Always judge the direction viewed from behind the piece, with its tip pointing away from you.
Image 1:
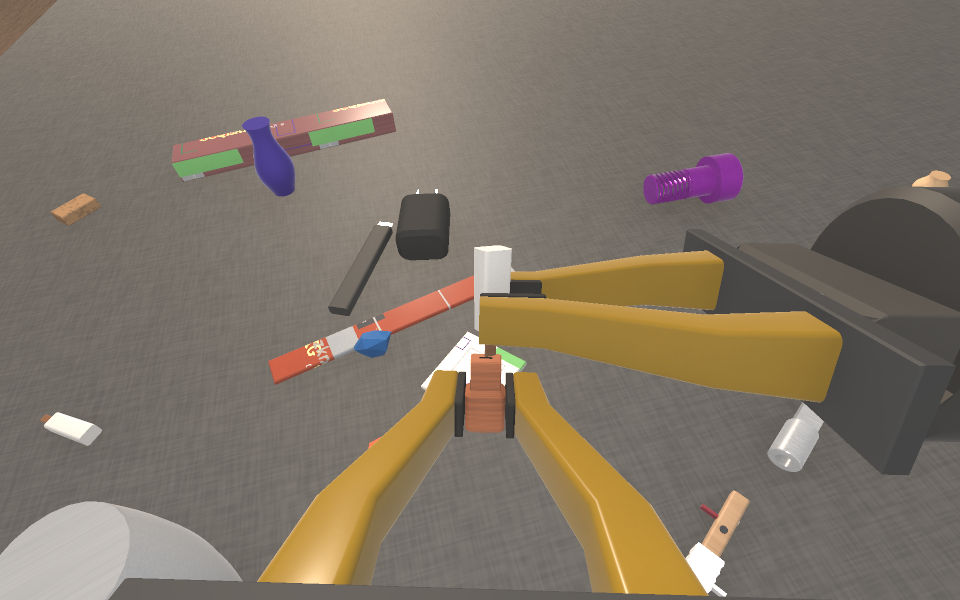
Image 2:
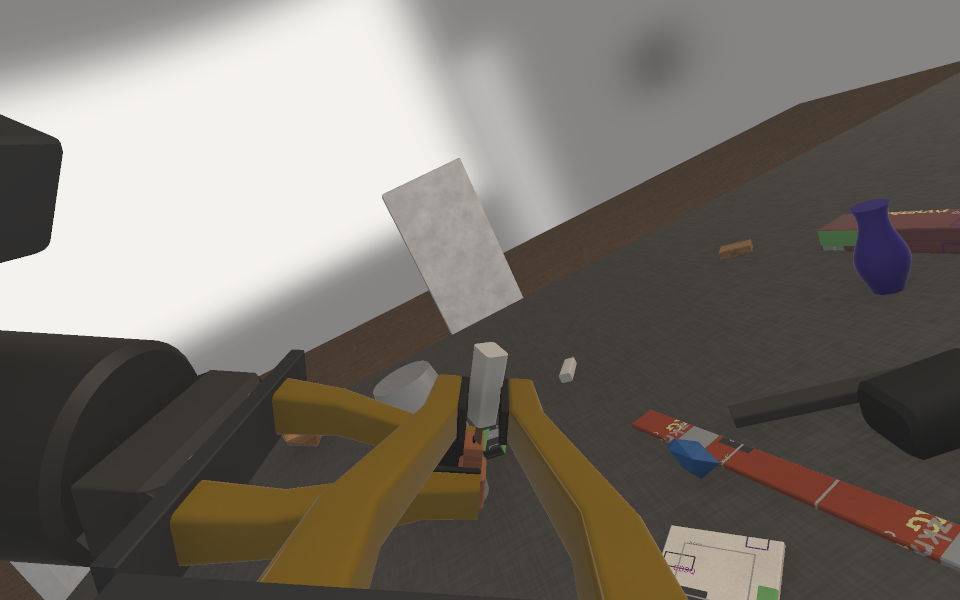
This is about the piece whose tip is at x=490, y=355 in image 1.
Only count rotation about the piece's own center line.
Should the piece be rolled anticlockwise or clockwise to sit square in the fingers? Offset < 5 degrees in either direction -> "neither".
clockwise
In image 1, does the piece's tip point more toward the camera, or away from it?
away
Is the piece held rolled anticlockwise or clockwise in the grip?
anticlockwise
